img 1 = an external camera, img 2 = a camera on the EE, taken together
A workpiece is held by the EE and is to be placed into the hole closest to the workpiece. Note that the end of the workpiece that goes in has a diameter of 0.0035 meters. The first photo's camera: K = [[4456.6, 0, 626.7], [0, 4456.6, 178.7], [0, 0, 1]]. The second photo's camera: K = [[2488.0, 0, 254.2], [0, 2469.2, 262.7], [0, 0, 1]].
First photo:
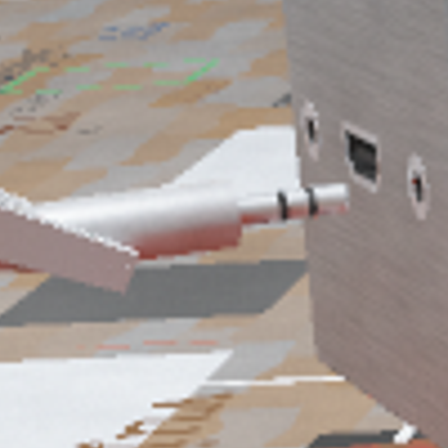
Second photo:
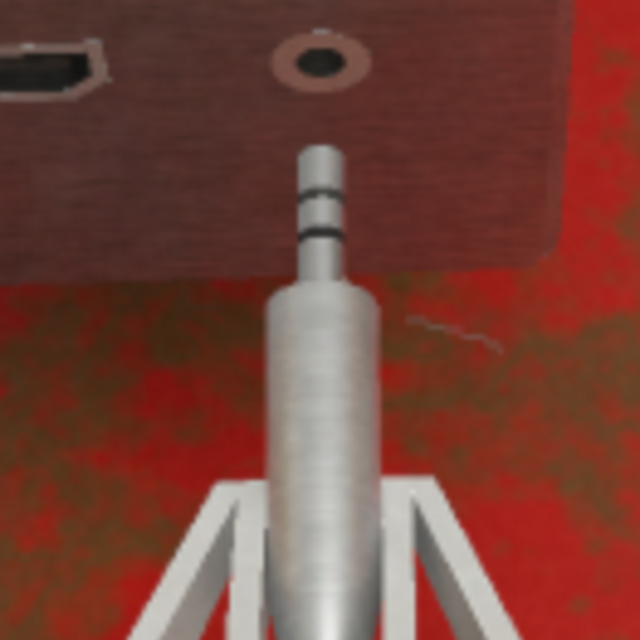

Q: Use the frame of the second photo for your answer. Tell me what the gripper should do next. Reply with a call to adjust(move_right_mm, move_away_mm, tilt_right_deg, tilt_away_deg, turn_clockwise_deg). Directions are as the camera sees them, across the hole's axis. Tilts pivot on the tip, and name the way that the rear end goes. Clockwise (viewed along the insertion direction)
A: adjust(0.0, 0.0, 0, 0, 0)
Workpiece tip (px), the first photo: (347,197)
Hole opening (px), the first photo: (418,187)
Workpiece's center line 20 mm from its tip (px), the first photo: (182,219)
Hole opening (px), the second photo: (320,62)
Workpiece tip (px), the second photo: (320,153)
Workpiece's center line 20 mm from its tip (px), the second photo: (322,380)
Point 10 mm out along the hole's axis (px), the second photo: (321,167)
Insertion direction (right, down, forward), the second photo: [0.01, -0.85, 0.53]
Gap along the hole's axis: 8.7 mm
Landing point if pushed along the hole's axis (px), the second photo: (320,62)
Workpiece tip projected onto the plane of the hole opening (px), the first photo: (418,187)
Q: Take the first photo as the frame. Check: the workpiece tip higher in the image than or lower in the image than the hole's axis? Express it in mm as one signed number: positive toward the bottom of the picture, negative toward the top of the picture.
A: 0.0
